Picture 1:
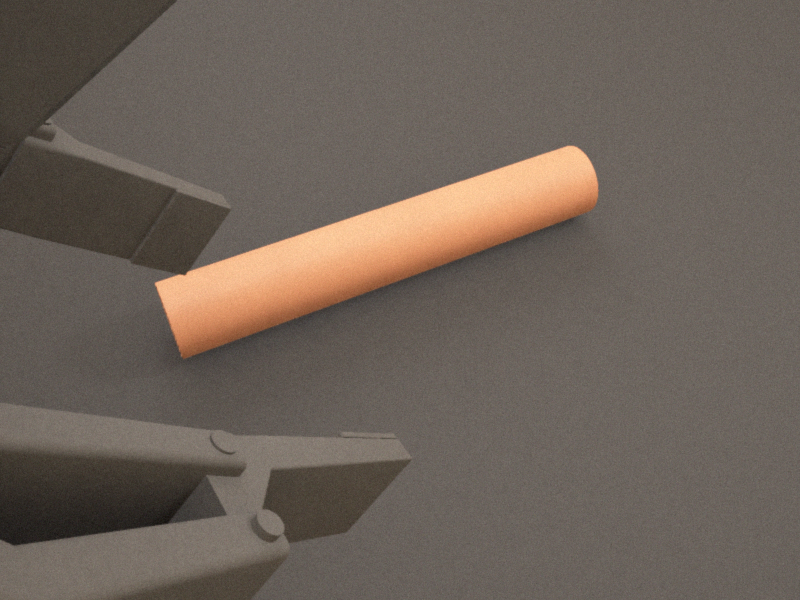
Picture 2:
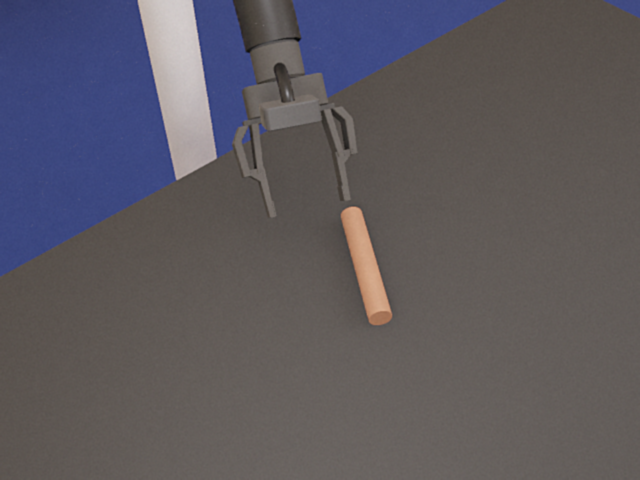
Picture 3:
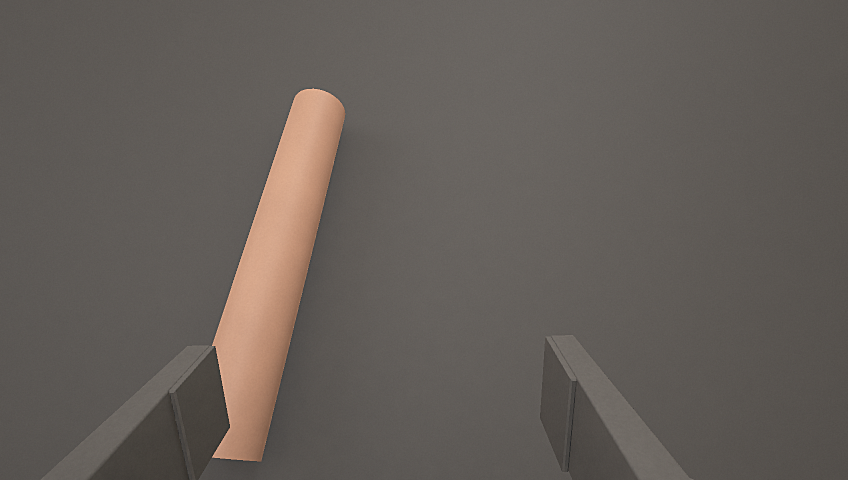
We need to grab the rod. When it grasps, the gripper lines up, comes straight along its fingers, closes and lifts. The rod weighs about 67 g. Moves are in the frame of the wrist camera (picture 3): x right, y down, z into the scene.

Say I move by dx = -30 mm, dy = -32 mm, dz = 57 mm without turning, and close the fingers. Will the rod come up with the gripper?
Yes
